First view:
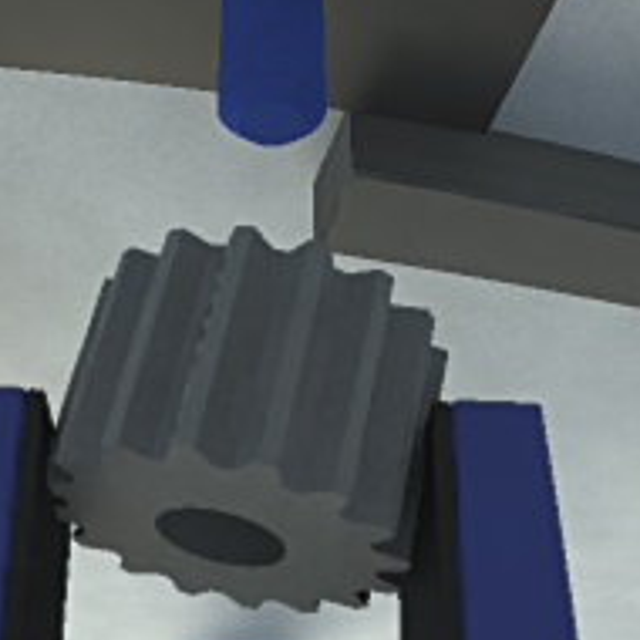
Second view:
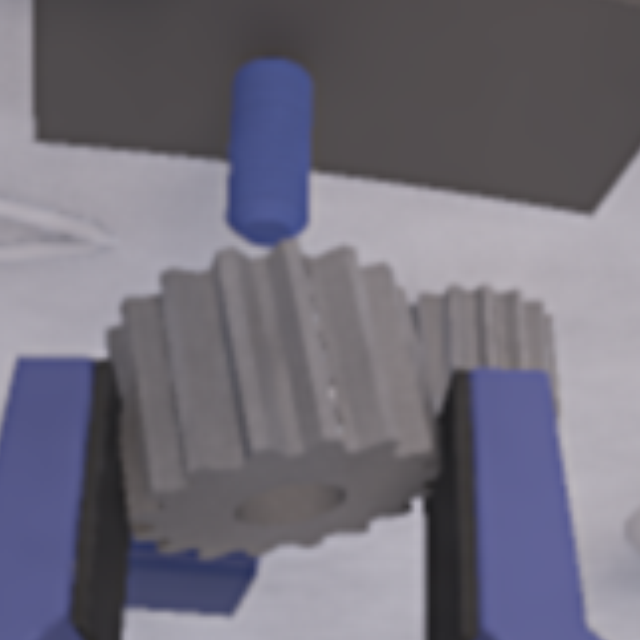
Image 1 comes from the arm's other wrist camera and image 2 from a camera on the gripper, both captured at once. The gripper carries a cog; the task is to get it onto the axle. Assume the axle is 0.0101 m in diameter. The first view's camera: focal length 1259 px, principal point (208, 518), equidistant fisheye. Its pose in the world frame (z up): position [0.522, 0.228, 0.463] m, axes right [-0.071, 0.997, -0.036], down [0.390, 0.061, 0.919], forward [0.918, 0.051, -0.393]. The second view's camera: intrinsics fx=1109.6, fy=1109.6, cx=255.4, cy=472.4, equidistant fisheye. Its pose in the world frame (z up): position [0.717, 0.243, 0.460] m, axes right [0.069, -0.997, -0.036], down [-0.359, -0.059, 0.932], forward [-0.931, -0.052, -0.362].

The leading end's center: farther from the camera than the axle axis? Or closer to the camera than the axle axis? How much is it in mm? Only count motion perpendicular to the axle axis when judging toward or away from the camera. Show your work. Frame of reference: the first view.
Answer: The first view: leading end at (272, 335), axle at (271, 125)
The second view: leading end at (256, 324), axle at (266, 234)
Let g be the gap along the axis, d the offset away from the first view's camera, and s the offset to the right in the first view
s ≈ 0.3 mm
In the first view it looks 18.6 mm out along the axis: 0.75 g + 0.66 d = 18.6
In the second view it looks 9.4 mm out along the axis: 0.83 g - 0.55 d + 0.03 s = 9.4
Solving: g = 17.1 mm, d = 8.7 mm
Answer: 8.7 mm farther
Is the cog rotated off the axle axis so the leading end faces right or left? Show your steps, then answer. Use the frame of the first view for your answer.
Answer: Leading end at (272, 335)
20 mm back along its center line: (220, 537)
If it were straight, that would be at (268, 543)
The difference has a component of 48.3 px left
At about 12.18 px/mm, that's 48.3 / 12.18 = 4.0 mm
Its back end leans asin(4.0 / 20) = 12° that way, so its leading end points right
Answer: Right
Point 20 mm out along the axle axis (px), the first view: (269, 309)
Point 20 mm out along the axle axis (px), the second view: (261, 386)
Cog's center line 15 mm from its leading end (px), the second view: (281, 457)
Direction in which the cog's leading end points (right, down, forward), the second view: [-0.16, -0.92, 0.35]
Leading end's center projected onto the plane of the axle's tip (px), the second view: (261, 190)
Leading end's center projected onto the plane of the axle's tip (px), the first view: (274, 185)
